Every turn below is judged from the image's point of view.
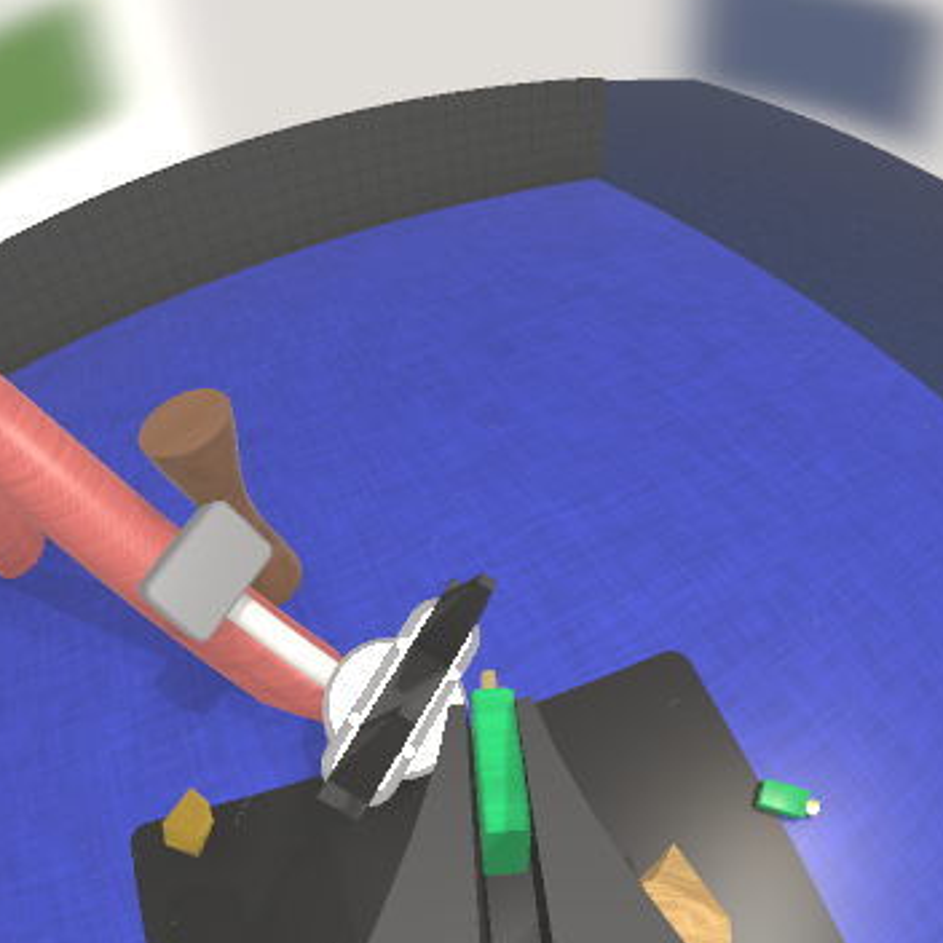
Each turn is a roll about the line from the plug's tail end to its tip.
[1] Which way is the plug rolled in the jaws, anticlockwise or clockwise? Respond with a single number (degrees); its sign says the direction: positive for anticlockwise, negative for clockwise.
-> -4
